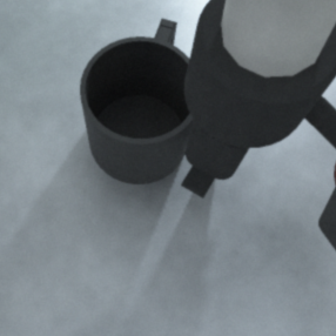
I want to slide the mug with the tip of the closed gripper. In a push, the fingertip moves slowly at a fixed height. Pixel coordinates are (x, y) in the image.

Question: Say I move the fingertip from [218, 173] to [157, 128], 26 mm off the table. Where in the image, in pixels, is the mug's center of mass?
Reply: [141, 112]

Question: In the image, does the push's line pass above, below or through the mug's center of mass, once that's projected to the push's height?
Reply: Through it

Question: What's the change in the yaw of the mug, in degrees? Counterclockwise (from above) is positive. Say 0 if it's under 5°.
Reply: 0
